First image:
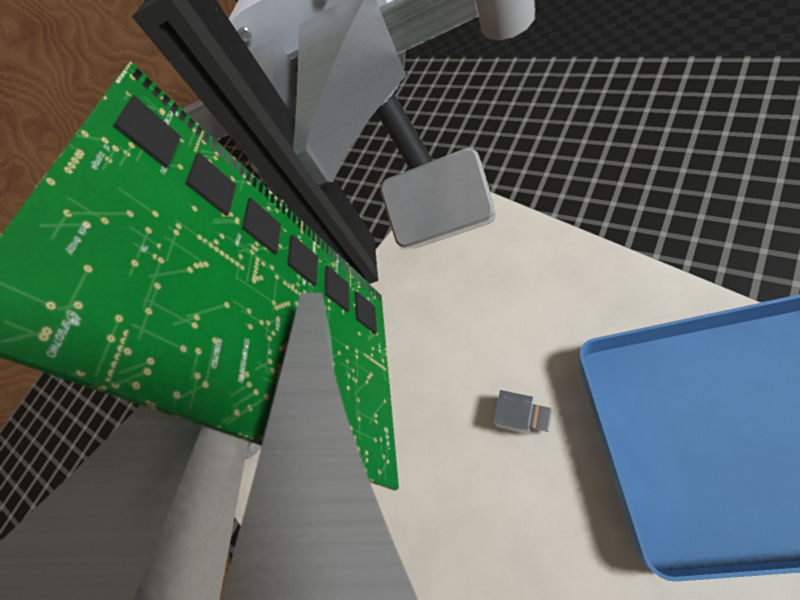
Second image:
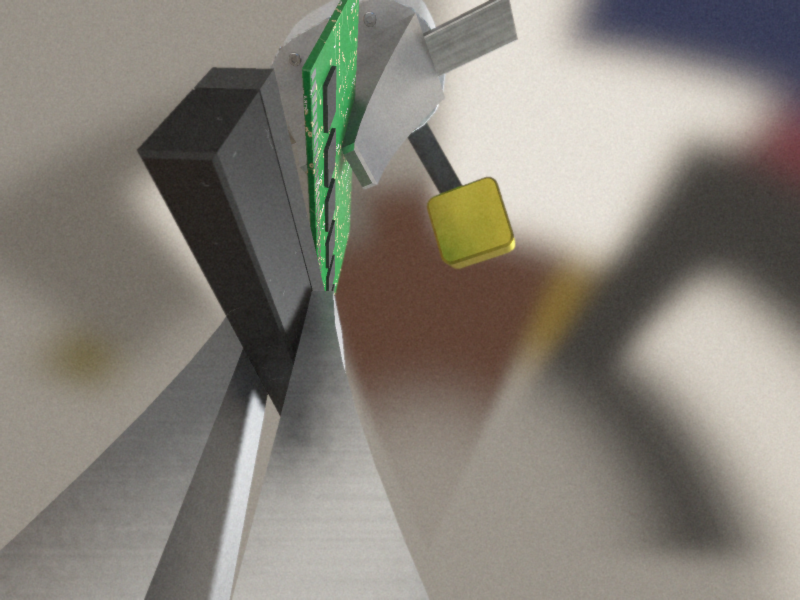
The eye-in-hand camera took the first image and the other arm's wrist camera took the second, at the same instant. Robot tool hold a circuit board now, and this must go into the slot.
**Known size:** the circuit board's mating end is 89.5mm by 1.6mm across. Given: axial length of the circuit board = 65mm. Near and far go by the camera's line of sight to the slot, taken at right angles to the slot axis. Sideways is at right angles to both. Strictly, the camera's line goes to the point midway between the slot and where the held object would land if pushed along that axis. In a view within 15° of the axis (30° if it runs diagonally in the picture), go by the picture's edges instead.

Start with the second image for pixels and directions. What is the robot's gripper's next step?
Roll the circuit board 8° clockwise, as seen from its tail end. Then guide it straight in.

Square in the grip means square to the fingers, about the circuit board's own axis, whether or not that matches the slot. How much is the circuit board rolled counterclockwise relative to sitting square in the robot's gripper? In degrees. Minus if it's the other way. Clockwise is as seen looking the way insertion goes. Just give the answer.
31

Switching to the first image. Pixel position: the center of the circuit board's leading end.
[289, 211]

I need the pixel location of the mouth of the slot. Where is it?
[291, 187]

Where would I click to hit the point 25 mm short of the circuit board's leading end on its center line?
[281, 279]

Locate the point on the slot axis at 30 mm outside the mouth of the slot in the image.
[284, 261]

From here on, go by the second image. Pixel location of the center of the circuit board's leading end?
[314, 257]

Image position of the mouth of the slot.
[305, 289]

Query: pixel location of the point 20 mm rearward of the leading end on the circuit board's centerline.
[328, 209]

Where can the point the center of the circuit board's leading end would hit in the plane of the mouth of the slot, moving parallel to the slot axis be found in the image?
[305, 289]

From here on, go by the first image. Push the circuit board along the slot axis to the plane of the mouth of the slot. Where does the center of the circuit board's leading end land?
[291, 188]

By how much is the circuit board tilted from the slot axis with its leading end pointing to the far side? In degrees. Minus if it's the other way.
0
